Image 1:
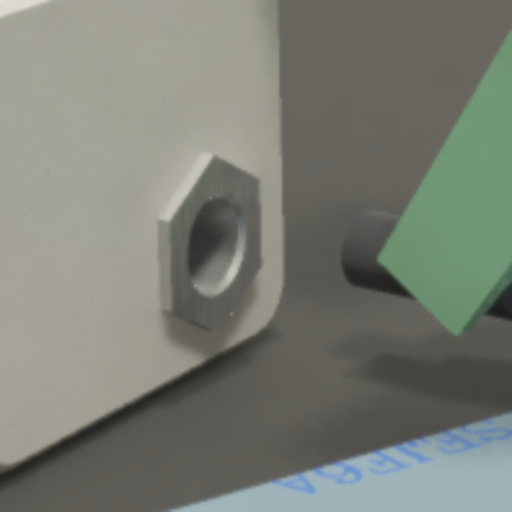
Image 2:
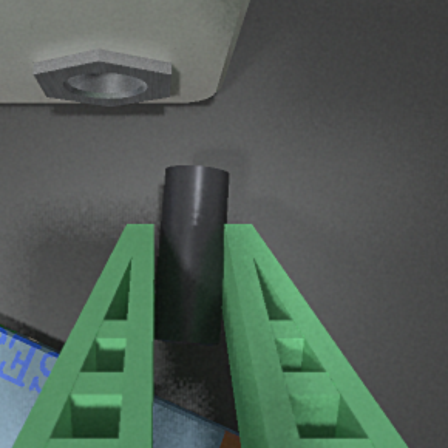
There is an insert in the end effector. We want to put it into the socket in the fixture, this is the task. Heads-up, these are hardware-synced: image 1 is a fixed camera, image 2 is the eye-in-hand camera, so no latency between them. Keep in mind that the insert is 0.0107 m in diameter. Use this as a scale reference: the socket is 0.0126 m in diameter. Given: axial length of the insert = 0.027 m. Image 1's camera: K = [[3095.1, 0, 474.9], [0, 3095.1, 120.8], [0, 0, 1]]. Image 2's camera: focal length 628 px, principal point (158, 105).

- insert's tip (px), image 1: (364, 248)
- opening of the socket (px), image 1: (216, 244)
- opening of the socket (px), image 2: (105, 86)
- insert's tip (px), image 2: (197, 171)
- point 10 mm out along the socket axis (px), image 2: (104, 144)
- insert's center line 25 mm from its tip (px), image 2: (186, 330)
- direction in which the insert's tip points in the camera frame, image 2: [0.09, -0.96, 0.27]
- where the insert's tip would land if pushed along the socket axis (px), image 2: (196, 91)
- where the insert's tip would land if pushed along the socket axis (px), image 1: (278, 234)
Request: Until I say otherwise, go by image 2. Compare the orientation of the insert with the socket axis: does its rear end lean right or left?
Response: left
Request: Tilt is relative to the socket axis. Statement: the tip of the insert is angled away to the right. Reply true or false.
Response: true
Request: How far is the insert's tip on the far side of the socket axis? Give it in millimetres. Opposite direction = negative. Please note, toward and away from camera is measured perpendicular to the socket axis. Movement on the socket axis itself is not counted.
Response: 2.7
